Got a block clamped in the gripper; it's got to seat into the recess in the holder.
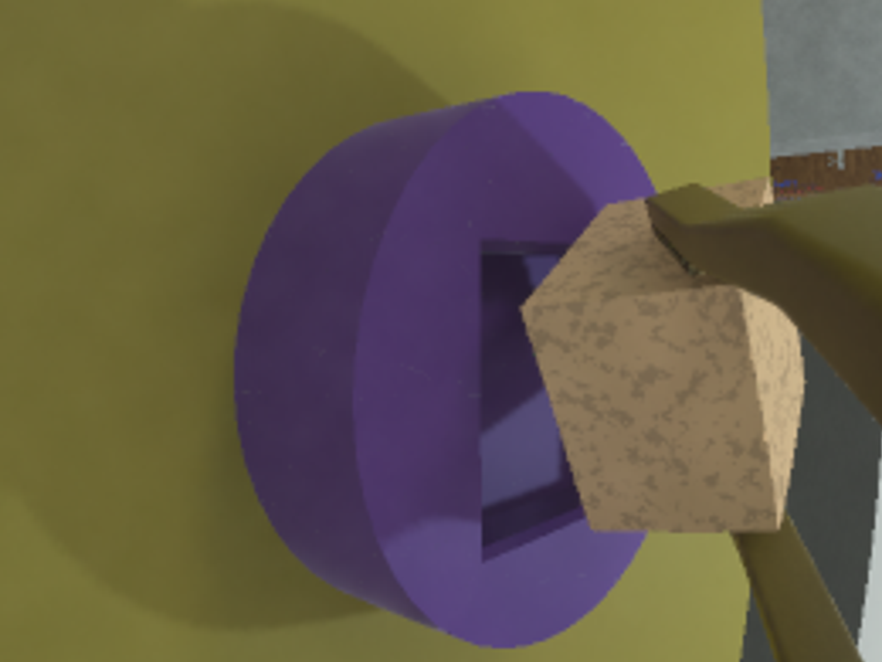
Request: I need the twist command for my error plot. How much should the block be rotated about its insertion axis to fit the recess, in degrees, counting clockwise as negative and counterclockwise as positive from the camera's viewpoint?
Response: -25.9°
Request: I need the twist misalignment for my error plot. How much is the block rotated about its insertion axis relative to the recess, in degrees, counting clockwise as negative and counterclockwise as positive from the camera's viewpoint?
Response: 25.9°
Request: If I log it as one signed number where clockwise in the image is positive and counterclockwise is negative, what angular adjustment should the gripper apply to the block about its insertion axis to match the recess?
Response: 25.9°
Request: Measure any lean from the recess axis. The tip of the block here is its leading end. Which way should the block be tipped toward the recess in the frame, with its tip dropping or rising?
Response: rising
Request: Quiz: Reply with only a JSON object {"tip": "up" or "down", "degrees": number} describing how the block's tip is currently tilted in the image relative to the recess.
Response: {"tip": "down", "degrees": 6.5}
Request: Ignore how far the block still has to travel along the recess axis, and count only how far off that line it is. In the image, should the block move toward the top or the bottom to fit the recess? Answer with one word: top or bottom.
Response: bottom
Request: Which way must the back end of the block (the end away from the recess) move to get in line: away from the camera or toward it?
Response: Toward it
